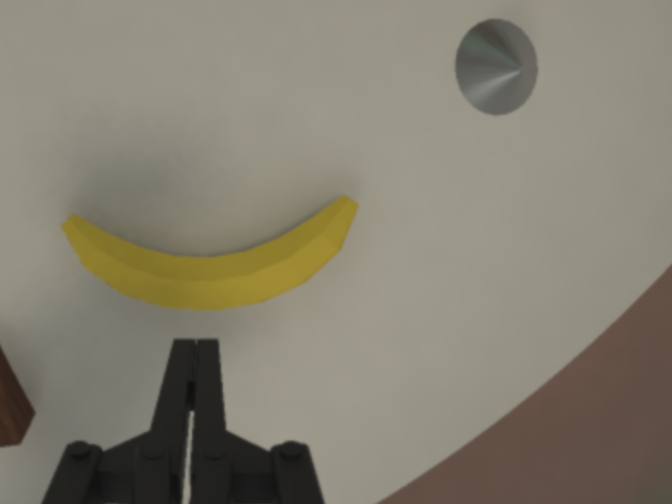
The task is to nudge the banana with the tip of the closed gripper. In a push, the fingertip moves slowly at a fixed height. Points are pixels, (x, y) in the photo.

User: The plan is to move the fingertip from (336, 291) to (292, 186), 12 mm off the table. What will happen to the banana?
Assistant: It slides, and turns counterclockwise by about 35° (seen from above).
